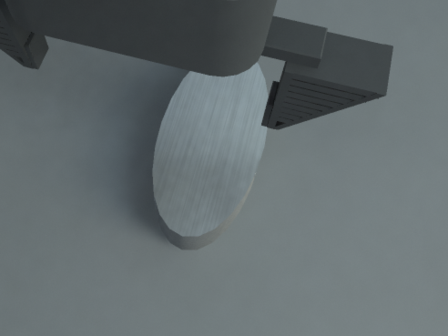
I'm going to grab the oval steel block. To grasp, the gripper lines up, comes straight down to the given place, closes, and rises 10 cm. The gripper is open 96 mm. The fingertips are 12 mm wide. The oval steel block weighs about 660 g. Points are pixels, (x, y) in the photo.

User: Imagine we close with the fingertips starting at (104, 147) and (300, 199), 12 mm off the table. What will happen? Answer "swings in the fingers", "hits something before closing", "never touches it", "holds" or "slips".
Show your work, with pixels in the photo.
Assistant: Way in: clear.
The fingers overlap it by 8 mm from their tips.
Width at the pads: 48 mm
Once gripped, the pads press on it head-on.
Weight: about 660 g
Center of mass: (211, 144), 17 mm horizontally from the middle of where it's gripped
The pads can hold that.
Answer: holds
